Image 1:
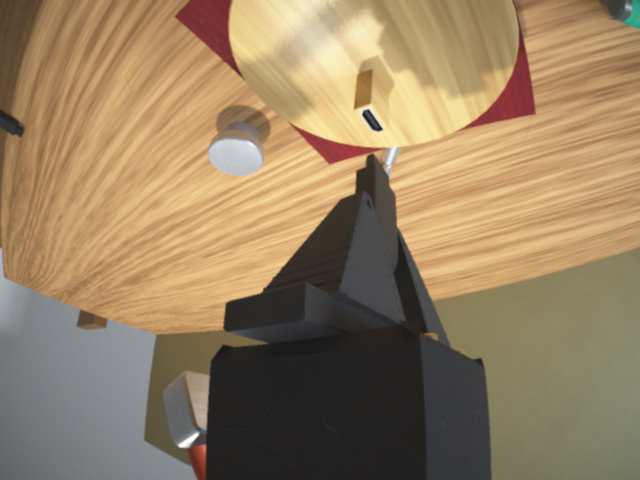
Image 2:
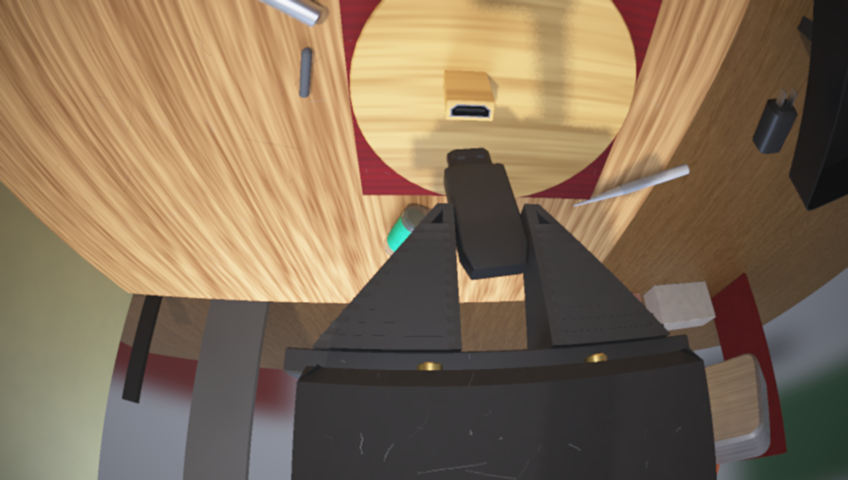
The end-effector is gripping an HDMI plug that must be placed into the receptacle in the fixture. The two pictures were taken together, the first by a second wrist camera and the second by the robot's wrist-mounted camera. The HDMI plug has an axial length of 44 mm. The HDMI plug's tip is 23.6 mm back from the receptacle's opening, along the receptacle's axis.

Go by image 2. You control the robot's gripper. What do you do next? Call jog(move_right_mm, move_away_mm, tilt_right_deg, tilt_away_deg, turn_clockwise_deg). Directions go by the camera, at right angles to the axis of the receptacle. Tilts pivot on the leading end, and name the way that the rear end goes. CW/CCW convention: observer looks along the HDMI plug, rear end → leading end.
jog(3.3, -1.0, -6, -8, 1)
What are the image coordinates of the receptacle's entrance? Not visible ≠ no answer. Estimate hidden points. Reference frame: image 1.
(371, 121)
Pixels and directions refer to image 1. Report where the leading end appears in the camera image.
(376, 166)
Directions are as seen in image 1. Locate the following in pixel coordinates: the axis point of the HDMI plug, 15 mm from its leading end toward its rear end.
(376, 194)
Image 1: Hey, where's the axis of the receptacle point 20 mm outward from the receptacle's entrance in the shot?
(369, 156)
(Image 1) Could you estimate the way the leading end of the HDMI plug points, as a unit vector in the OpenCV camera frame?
[0.11, -0.83, 0.55]
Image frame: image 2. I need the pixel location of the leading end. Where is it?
(467, 152)
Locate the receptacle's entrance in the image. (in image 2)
(470, 110)
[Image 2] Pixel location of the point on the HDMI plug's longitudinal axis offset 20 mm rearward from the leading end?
(480, 200)
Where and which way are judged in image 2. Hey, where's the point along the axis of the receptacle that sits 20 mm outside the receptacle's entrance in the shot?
(476, 142)
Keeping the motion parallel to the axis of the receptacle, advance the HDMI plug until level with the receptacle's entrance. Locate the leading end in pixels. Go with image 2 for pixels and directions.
(462, 114)
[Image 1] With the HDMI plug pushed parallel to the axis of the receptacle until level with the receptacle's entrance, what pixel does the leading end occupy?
(378, 124)
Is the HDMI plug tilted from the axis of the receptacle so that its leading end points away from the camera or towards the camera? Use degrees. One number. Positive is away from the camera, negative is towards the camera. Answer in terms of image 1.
10
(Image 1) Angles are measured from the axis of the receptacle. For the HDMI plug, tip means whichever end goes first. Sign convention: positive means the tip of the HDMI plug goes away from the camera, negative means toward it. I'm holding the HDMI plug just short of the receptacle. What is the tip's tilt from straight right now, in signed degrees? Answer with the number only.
10
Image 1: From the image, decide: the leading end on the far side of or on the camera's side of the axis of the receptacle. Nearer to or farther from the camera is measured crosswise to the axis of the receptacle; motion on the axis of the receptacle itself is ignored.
far side
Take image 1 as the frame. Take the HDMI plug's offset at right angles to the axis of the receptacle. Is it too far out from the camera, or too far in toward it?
Too far out from the camera, 1.9 mm.
